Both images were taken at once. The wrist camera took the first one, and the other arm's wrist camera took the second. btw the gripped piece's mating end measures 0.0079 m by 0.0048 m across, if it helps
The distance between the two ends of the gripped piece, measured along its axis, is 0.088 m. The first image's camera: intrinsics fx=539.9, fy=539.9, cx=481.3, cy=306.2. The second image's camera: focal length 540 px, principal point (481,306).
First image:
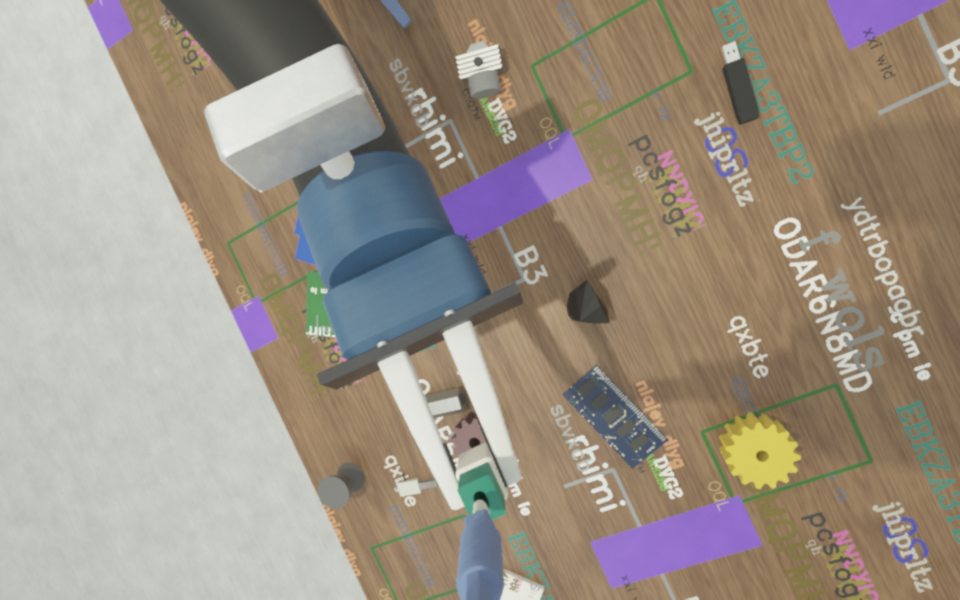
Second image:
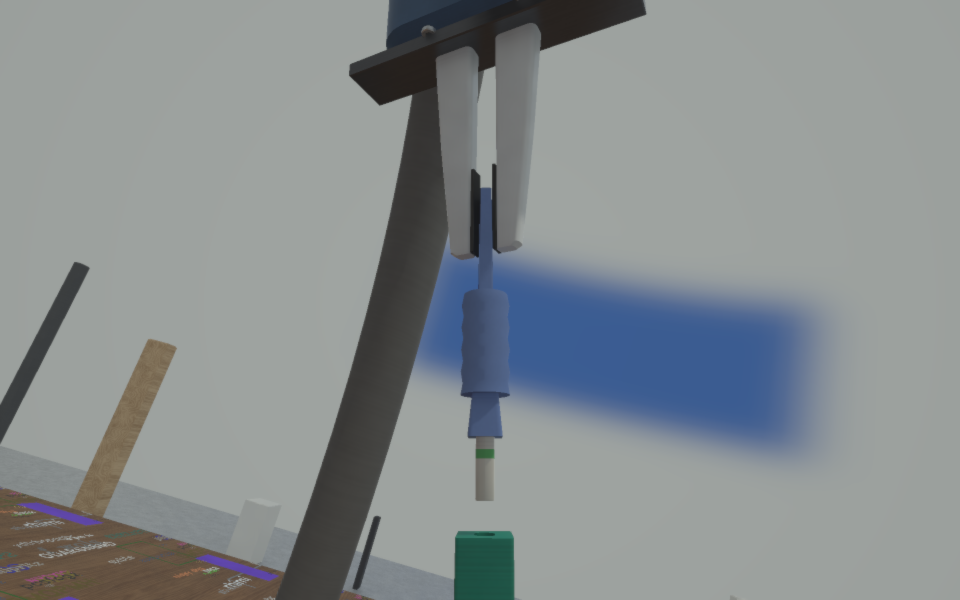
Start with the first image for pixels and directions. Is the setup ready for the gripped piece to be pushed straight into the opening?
Yes. It's lined up and straight, so guide it straight in.

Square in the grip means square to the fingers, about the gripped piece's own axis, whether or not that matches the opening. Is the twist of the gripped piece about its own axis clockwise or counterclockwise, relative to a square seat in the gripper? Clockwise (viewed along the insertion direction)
Counterclockwise
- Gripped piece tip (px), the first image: (481,509)
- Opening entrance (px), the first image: (481,501)
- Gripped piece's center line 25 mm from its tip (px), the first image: (481,539)
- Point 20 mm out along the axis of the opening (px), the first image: (481,522)
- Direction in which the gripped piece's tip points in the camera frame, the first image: [0.01, -0.02, 1.00]
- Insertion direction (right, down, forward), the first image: [0.01, -0.02, 1.00]
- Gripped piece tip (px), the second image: (484,500)
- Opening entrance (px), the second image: (484,534)
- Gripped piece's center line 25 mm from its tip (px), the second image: (485,401)
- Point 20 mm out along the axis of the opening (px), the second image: (484,451)
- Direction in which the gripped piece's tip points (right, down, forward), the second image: [-0.01, 0.95, -0.30]
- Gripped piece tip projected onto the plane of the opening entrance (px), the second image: (484,534)
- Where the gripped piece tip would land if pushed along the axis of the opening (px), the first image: (481,501)

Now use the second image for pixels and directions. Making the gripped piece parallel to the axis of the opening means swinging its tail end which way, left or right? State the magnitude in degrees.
0 deg
